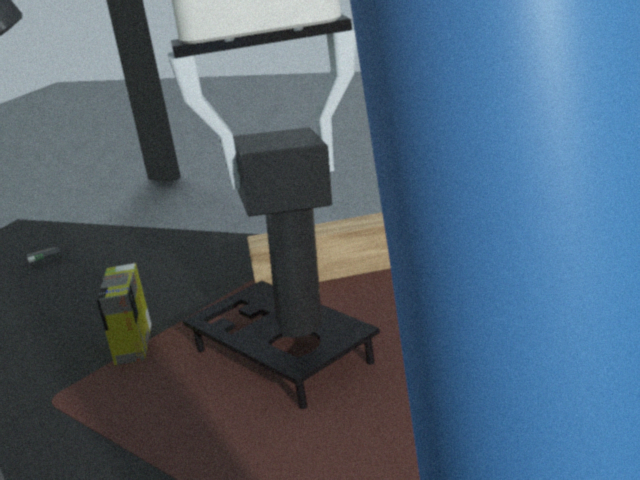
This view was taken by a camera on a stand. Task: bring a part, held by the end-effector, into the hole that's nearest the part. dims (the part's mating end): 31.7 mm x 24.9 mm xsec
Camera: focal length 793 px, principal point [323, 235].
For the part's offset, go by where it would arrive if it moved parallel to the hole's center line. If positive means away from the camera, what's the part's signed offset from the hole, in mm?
-7 mm
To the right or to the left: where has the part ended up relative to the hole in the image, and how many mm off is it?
To the right, 2 mm
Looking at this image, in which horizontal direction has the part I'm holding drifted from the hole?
To the right.
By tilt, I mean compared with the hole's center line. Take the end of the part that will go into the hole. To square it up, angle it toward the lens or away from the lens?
Away from the lens
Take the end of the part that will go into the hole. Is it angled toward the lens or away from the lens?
Toward the lens
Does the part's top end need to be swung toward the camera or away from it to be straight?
The top end needs to be swung toward the camera.
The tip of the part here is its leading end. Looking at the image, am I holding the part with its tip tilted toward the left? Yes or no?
Yes
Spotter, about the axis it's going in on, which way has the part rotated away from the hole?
Clockwise
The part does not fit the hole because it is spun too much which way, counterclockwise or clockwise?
clockwise
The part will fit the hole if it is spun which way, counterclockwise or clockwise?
counterclockwise
